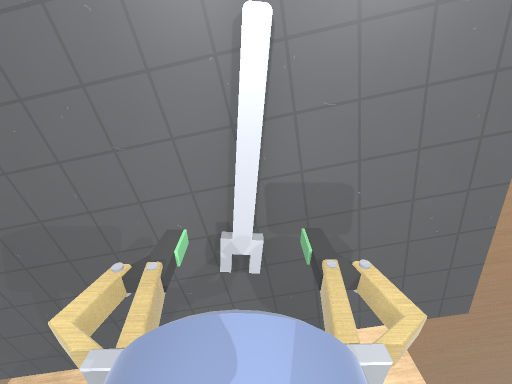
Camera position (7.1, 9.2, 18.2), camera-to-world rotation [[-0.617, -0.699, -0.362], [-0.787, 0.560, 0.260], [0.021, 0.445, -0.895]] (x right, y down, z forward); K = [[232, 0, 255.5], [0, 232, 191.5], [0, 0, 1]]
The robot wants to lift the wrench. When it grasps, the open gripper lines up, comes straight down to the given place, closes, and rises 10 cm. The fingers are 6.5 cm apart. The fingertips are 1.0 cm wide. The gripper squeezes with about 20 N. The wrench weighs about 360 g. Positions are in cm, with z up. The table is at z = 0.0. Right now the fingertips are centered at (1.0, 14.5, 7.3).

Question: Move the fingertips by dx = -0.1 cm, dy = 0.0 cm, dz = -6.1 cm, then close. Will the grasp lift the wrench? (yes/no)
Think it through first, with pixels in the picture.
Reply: Open fingertips: (206, 190) and (286, 190)
Their height above the table: 1.3 cm
Way in: clear.
Between the pads: nothing. They close 0.2 cm short of it.
Answer: no

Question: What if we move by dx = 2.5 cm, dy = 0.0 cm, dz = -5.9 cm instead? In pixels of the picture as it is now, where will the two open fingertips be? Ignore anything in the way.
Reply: (182, 167) and (267, 167)
